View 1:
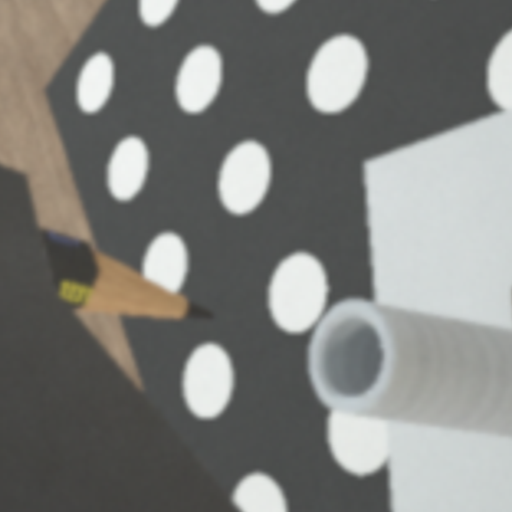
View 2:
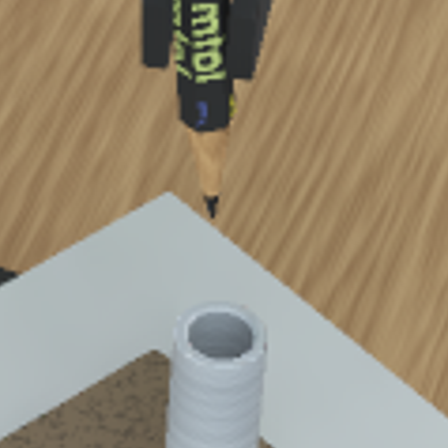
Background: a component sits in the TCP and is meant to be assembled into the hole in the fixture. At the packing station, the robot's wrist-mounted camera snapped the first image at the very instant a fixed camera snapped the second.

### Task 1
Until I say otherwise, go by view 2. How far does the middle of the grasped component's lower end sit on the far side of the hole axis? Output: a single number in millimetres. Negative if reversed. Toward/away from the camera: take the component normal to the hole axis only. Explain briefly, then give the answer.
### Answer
View 2: leading end at (212,215), hole at (220,332)
View 1: leading end at (211,316), hole at (348,356)
Let g be the gap along the axis, d the offset away from view 2's camera, and s the offset to the right in view 2
s ≈ -3.0 mm
In view 2 it looks 20.0 mm out along the axis: 0.71 g + 0.7 d = 20.0
In view 1 it looks 18.3 mm out along the axis: 0.71 g - 0.61 d + 0.35 s = 18.3
Solving: g = 27.7 mm, d = 0.5 mm
Answer: 0.5

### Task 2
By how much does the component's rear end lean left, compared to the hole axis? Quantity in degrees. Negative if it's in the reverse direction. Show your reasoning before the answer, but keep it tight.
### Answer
Leading end at (212,215)
30 mm back along its center line: (205,85)
If it were straight, that would be at (222,86)
The difference has a component of 16.5 px left
At about 5.83 px/mm, that's 16.5 / 5.83 = 2.8 mm
Its rear end leans asin(2.8 / 30) = 5° that way, so its leading end points right
Answer: 5

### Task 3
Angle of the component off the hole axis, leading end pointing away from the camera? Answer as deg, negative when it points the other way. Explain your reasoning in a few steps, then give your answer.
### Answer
If it were straight, the component would be seen about 47° from end-on
It's seen about 47° from end-on
Its rear end leans 47 - 47 = 0°
Answer: 0
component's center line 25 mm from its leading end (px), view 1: (65,274)
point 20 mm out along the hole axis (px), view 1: (243,339)
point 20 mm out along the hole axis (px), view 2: (226,251)
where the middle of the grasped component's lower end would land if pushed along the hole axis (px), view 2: (204,329)
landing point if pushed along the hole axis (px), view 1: (360,341)
